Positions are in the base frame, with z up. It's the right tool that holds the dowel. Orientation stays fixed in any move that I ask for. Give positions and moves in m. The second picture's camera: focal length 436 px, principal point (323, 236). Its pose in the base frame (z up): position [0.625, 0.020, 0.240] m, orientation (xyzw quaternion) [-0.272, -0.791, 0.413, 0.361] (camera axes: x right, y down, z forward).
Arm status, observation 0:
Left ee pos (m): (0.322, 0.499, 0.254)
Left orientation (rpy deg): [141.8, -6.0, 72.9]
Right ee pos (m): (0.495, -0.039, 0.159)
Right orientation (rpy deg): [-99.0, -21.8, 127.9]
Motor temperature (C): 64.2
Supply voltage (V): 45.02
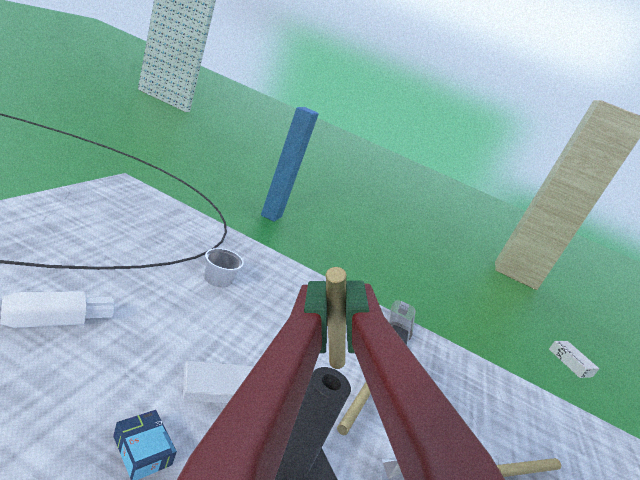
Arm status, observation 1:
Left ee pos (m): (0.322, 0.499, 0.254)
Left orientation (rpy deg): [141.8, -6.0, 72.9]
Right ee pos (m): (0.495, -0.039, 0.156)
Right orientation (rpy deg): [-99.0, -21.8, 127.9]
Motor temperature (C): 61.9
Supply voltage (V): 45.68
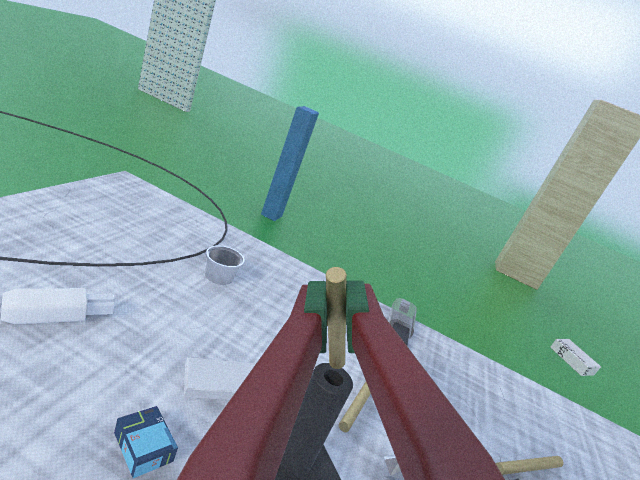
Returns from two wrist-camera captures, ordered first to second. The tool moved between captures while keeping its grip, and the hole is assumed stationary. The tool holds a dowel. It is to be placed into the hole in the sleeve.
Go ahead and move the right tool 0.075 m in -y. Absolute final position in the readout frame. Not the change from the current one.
(0.495, -0.114, 0.156)
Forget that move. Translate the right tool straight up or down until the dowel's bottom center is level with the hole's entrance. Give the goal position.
(0.495, -0.039, 0.150)
